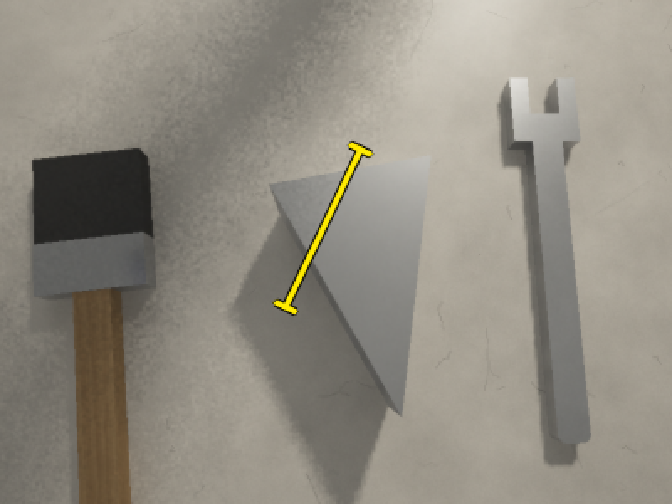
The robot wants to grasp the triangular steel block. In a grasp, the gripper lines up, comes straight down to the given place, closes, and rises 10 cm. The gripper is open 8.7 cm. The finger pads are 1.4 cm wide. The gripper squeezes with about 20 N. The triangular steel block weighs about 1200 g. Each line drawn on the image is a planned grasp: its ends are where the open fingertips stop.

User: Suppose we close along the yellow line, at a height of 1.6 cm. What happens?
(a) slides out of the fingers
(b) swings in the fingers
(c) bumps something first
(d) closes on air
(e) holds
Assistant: a
